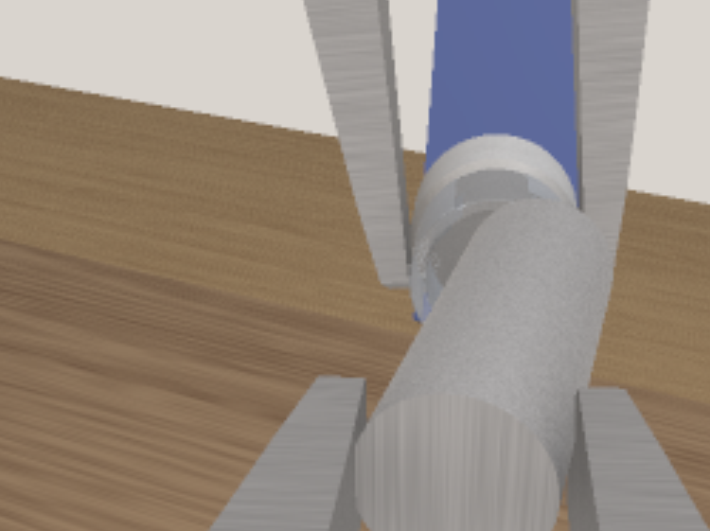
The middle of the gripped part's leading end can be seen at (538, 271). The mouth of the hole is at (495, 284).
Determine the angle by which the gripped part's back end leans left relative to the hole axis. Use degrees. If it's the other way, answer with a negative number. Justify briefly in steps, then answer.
Tip at (538, 271)
50 mm back along its center line: (487, 401)
If it were straight, that would be at (549, 405)
The difference has a component of 61.5 px left
At about 7.29 px/mm, that's 61.5 / 7.29 = 8.4 mm
Its back end leans asin(8.4 / 50) = 10° that way, so its tip points right
=> 10
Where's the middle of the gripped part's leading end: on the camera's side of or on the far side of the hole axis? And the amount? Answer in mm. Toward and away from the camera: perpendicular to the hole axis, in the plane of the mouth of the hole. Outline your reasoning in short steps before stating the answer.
Tip at (538, 271), hole at (495, 284)
Gap along the axis ≈ 32.2 mm
Pushed straight in, it lands at (533, 212)
Its miss has a component of 70.7 px towards the camera
Scale that way ≈ 4.79 px/mm
Offset = 70.7 / 4.79 = 14.8 mm
=> camera's side, 14.8 mm
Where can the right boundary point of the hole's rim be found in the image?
(566, 281)
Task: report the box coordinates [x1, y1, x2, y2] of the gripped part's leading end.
[466, 198, 613, 340]
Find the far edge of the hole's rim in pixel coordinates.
(498, 349)
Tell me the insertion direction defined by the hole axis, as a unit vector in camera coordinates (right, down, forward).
[0.03, -0.55, 0.84]
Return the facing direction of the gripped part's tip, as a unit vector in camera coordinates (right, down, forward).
[0.20, -0.53, 0.82]
